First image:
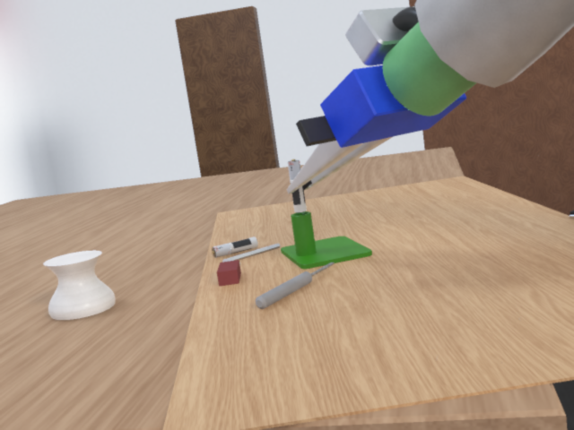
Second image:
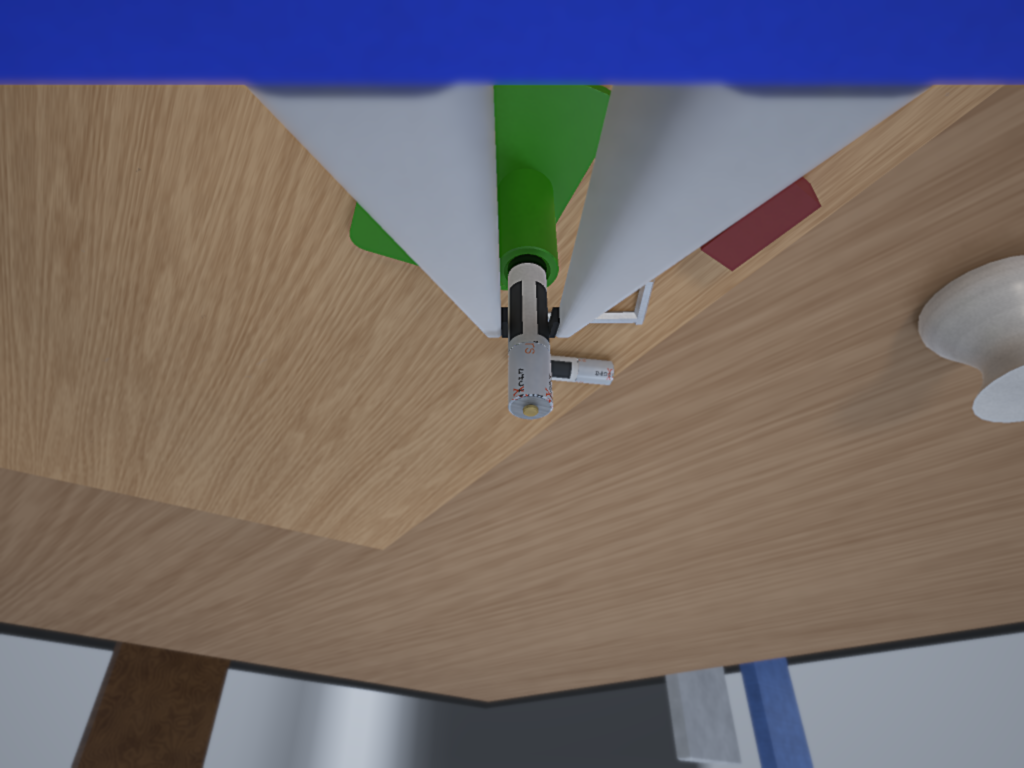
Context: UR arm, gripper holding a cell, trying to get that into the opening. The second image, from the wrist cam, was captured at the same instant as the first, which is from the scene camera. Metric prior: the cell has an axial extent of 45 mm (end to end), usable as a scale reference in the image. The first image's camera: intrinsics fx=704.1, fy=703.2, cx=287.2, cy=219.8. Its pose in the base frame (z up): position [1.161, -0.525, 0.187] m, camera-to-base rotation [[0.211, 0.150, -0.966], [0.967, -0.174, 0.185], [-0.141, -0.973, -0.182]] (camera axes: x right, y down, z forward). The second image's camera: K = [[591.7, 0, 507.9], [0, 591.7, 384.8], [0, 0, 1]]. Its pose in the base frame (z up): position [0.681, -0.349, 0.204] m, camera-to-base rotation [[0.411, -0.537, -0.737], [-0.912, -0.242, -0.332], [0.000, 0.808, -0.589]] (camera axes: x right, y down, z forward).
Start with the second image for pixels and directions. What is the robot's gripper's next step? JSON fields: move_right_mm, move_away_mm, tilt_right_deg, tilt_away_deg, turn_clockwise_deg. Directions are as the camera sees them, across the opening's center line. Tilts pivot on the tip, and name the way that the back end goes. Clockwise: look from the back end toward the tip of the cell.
{"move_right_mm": 0.1, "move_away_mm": 0.1, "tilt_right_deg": 0, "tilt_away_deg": 0, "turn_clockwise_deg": 0}
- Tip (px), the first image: x=300, y=211
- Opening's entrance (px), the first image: x=300, y=213
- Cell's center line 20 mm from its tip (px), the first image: x=297, y=188
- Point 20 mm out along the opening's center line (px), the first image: x=297, y=190
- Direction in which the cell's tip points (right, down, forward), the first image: [0.14, 0.97, 0.18]
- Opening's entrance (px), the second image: x=527, y=271
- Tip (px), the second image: x=527, y=276
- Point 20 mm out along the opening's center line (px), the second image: x=528, y=325
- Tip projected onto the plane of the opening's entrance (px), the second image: x=526, y=271
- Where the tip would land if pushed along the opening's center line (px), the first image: x=300, y=213
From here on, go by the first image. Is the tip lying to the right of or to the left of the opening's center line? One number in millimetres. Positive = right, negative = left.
0.1
